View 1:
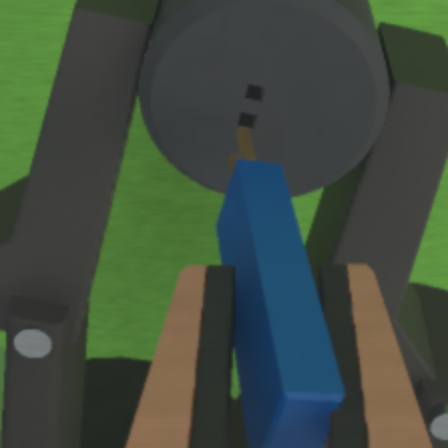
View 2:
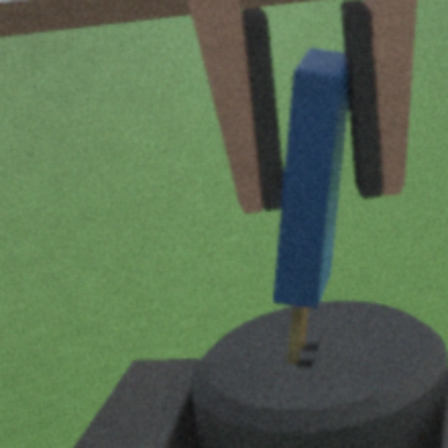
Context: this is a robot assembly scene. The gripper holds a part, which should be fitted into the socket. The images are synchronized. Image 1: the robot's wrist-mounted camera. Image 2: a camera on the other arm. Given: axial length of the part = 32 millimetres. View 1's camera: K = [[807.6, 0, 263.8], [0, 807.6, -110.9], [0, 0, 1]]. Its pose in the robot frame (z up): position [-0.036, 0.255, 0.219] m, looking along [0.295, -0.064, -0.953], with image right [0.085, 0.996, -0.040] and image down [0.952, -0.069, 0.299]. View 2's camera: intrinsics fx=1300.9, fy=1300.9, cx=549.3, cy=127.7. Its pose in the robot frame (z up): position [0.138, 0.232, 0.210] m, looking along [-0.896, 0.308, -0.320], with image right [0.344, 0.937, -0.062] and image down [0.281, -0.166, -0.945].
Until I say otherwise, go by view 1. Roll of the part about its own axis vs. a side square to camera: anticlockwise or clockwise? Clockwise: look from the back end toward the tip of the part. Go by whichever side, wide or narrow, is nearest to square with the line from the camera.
Clockwise
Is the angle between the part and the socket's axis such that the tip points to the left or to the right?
Left
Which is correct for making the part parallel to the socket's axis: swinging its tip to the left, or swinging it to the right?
Right
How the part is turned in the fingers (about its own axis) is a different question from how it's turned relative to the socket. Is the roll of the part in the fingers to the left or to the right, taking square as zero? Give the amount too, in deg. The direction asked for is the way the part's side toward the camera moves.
17 degrees right
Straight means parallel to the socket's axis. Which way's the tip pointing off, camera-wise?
Toward the camera.
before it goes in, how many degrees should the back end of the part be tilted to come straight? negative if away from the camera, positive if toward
+2°
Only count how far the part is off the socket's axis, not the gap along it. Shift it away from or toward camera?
Toward
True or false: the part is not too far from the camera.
False
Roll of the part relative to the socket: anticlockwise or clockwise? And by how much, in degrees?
1 degree clockwise
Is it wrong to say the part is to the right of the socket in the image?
Yes
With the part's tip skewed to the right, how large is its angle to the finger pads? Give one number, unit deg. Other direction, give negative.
-10
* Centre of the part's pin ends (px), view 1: (238, 144)
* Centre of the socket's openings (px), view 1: (250, 107)
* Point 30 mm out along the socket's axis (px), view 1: (240, 345)
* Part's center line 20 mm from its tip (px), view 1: (269, 298)
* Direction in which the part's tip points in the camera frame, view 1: [-0.16, -0.35, 0.92]
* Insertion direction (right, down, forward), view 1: [0.01, -0.31, 0.95]
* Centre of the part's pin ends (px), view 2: (296, 353)
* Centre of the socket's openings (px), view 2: (307, 354)
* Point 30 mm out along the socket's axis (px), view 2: (280, 86)
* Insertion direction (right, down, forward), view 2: [0.03, 0.95, 0.32]
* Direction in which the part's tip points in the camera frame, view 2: [-0.15, 0.94, 0.31]
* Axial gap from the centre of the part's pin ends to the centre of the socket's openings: 2.0 mm
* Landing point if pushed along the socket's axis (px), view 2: (297, 370)
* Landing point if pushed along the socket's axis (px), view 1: (238, 133)
